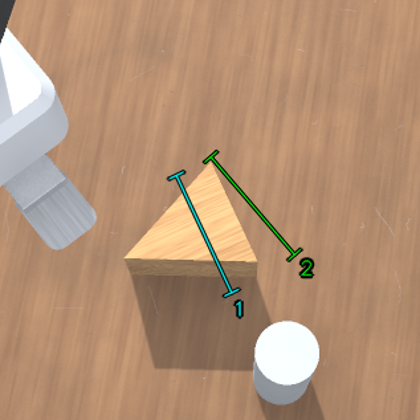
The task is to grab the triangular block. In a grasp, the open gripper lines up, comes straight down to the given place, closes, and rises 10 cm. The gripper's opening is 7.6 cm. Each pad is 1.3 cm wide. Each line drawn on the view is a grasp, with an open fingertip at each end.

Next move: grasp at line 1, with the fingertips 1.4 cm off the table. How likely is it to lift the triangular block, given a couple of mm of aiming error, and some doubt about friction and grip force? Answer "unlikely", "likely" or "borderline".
likely
